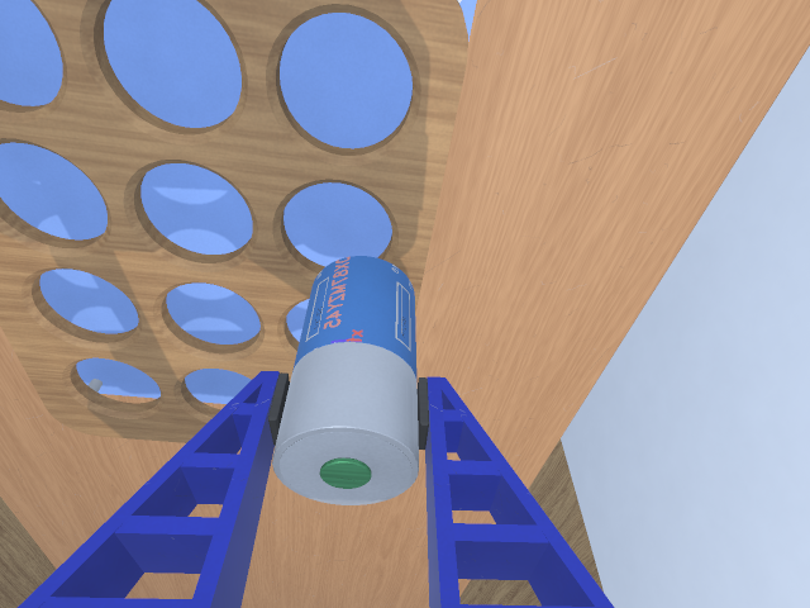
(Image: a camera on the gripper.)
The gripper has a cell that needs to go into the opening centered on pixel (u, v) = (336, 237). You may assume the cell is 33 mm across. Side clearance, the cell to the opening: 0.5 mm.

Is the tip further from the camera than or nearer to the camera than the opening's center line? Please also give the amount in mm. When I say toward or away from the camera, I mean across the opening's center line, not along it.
further, 17.6 mm
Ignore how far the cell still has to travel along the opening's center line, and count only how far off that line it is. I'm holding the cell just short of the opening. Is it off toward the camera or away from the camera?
It's off away from the camera.
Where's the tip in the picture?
[363, 297]
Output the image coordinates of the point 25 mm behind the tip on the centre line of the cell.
[357, 354]
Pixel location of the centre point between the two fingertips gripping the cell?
[354, 388]
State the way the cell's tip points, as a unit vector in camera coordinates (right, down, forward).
[0.00, -0.65, 0.76]
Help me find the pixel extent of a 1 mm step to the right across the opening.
3.3
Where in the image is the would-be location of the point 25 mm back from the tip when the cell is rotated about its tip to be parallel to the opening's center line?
[357, 354]
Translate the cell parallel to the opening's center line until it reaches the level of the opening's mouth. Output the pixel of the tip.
[364, 287]
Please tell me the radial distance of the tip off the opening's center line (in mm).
20.7 mm
